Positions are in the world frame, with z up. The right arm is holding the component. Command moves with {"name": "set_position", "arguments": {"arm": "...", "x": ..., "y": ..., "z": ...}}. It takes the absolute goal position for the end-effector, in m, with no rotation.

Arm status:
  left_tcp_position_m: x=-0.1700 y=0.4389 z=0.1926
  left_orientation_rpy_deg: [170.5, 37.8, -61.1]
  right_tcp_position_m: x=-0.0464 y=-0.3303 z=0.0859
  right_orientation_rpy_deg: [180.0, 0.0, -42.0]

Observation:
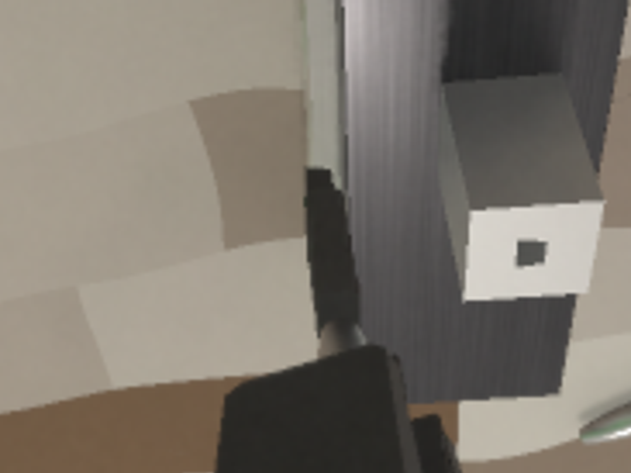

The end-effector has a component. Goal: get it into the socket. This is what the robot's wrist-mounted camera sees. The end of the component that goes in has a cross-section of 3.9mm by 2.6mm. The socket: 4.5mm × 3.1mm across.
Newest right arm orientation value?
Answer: [180.0, 0.0, -42.0]
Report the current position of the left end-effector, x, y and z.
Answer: x=-0.1700 y=0.4389 z=0.1926
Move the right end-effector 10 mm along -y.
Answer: {"name": "set_position", "arguments": {"arm": "right", "x": -0.0464, "y": -0.3403, "z": 0.0859}}
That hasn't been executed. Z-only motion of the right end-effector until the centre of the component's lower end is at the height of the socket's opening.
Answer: {"name": "set_position", "arguments": {"arm": "right", "x": -0.0464, "y": -0.3303, "z": 0.0839}}
